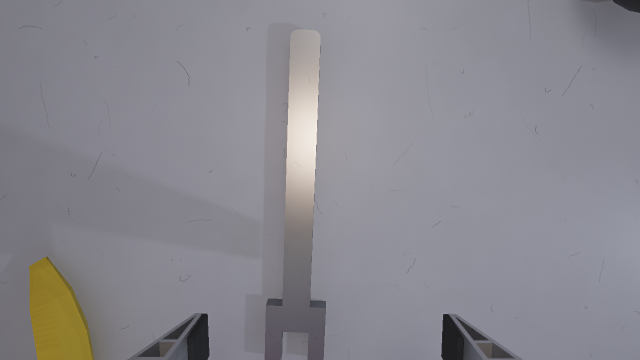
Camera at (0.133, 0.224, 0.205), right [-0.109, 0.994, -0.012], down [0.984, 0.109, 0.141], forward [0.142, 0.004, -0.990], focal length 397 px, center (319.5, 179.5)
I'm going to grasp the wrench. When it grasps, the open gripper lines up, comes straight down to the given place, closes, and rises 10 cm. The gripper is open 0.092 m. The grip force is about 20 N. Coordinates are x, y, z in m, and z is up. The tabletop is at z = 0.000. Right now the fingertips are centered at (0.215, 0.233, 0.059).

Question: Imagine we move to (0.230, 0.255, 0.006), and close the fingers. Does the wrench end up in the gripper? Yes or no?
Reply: No

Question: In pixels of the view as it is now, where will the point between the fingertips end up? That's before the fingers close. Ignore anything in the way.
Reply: (362, 312)

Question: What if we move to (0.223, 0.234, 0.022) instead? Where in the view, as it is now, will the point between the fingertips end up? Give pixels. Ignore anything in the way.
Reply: (325, 309)

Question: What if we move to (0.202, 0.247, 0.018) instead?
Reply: (356, 268)
